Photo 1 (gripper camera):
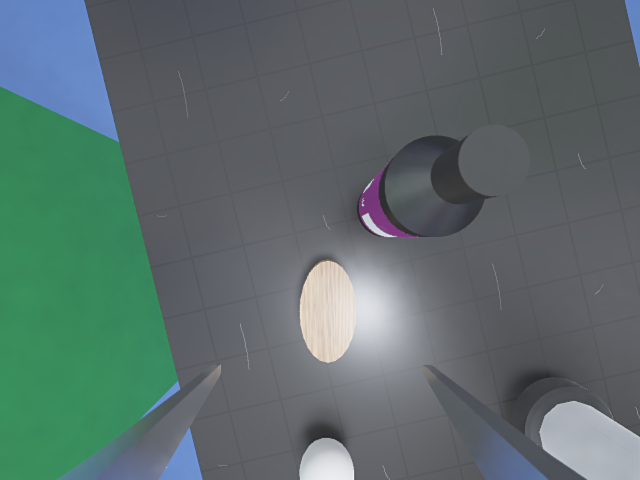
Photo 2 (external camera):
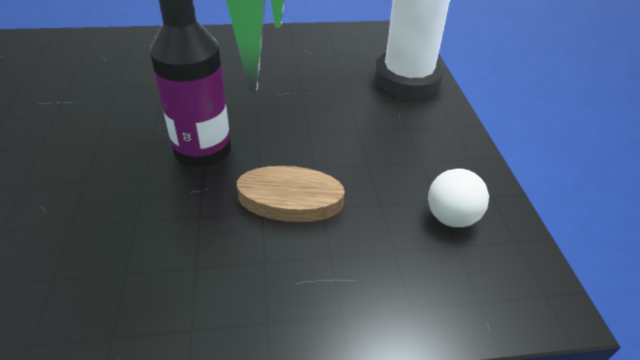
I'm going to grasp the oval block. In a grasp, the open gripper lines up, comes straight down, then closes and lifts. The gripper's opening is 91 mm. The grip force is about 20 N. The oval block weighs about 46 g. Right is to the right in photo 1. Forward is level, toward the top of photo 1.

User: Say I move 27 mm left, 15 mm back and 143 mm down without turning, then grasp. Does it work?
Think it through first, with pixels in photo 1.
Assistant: Open fingertips: (251, 309) and (340, 309)
Their height above the table: 12 mm
Way in: a finger hits the oval block at (340, 309).
Answer: No

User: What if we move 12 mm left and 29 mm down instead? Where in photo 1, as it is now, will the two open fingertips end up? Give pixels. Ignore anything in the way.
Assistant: (221, 341) and (381, 341)

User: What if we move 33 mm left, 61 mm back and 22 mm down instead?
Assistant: (177, 458) and (344, 459)

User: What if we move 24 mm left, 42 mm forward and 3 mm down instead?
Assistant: (171, 275) and (368, 275)

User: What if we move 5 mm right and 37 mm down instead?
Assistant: (253, 336) and (405, 336)
